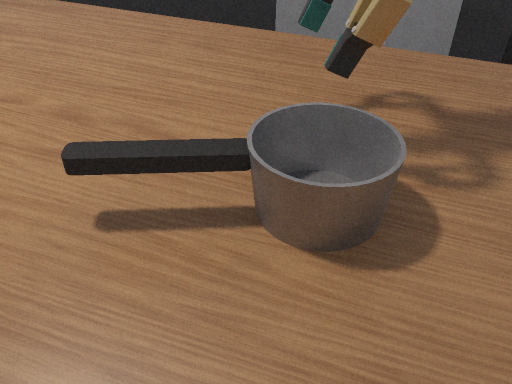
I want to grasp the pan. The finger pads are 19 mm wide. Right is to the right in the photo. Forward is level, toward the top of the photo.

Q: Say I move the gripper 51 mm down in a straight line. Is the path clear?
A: No.
